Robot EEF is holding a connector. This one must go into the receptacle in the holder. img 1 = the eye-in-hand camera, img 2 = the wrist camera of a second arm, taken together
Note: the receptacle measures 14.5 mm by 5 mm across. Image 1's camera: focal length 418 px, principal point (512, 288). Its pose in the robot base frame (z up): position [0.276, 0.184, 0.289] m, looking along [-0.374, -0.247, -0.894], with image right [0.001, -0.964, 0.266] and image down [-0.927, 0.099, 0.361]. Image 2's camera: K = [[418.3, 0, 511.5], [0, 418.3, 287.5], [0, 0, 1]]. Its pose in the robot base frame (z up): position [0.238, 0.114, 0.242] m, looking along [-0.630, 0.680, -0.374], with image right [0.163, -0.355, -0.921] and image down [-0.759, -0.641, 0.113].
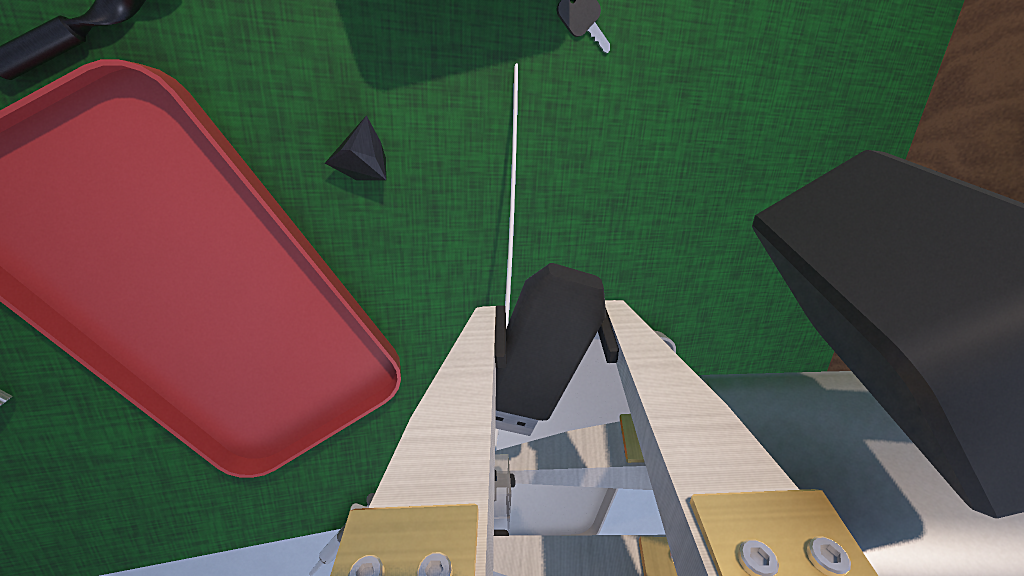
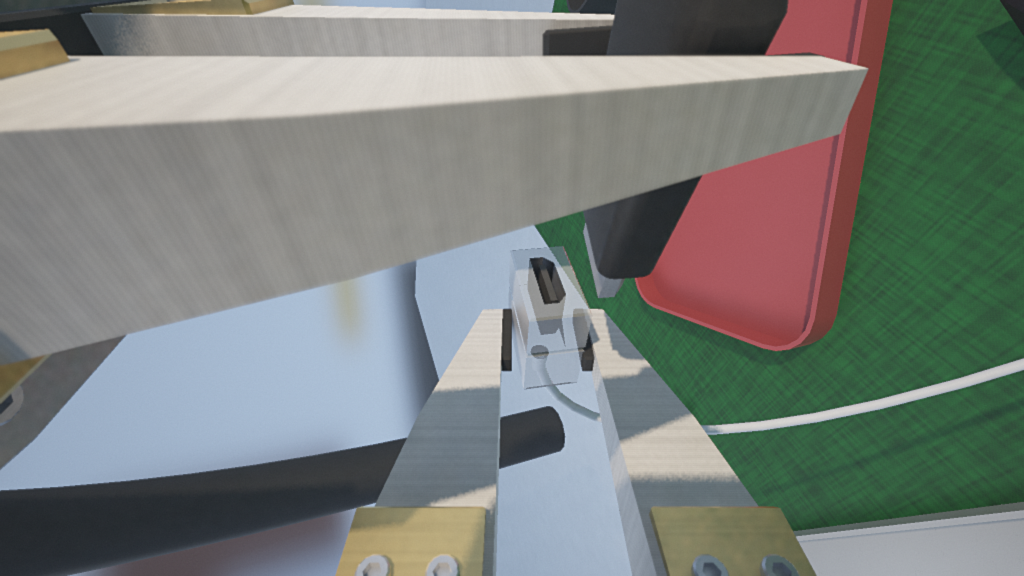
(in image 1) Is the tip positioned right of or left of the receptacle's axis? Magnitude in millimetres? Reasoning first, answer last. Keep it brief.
Tip at (505, 424), receptacle at (469, 473)
Gap along the axis ≈ 11.4 mm
Pushed straight in, it lands at (504, 452)
Its miss has a component of 34.0 px right
Scale that way ≈ 3.57 px/mm
Offset = 34.0 / 3.57 = 9.5 mm
Answer: right, 9.5 mm
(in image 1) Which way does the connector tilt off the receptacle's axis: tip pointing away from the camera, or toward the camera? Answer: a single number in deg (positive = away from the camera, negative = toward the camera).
+4
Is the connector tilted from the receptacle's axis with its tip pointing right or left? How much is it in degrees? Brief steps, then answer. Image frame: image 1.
Tip at (505, 424)
50 mm back along its center line: (575, 276)
If it were straight, that would be at (512, 260)
The difference has a component of 62.0 px right
At about 4.66 px/mm, that's 62.0 / 4.66 = 13.3 mm
Its back end leans asin(13.3 / 50) = 15° that way, so its tip points left
Answer: left, 15°
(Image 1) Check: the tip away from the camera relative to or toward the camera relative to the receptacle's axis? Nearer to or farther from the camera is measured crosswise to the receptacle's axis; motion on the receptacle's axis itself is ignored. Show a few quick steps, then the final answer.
Image 1: tip at (505, 424), receptacle at (469, 473)
Image 2: tip at (602, 263), receptacle at (548, 278)
Let g be the gap along the axis, d the offset away from image 1's camera, and s the offset to the right in image 1
s ≈ 9.5 mm
In image 1 it looks 11.7 mm out along the axis: 0.59 g + 0.81 d - 0.05 s = 11.7
In image 2 it looks 9.1 mm across the axis (right is positive): 0.96 d + 0.27 s = 9.1
Solving: g = 11.3 mm, d = 6.8 mm
Answer: away
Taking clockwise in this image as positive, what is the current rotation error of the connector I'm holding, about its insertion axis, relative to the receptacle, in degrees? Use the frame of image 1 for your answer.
+4°
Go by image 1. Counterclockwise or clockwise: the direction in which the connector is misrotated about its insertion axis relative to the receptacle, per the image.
clockwise
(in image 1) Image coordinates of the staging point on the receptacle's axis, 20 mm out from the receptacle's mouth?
(469, 421)
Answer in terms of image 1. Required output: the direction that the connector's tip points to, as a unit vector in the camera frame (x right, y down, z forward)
[-0.31, 0.80, 0.52]
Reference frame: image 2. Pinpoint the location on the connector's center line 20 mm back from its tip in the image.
(630, 177)
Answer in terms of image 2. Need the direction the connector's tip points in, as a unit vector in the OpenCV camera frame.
[0.00, 0.52, 0.85]
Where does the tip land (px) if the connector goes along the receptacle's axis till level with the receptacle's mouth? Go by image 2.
(592, 309)
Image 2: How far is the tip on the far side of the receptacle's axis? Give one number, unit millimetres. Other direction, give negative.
-6.6
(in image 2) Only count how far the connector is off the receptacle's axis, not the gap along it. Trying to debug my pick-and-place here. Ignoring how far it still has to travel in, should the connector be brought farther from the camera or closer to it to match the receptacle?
Farther
